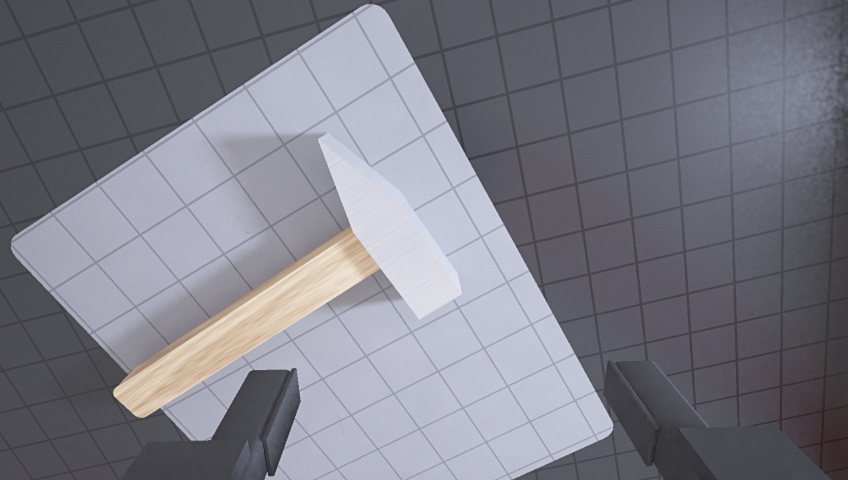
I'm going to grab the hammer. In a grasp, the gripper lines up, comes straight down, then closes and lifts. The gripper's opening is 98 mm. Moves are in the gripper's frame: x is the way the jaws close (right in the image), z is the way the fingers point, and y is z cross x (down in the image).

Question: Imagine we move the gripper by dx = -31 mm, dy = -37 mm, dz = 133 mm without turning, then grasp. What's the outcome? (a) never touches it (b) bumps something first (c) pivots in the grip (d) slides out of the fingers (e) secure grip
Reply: c

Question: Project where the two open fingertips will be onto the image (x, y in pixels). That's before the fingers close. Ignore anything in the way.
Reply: [293, 183] and [466, 180]
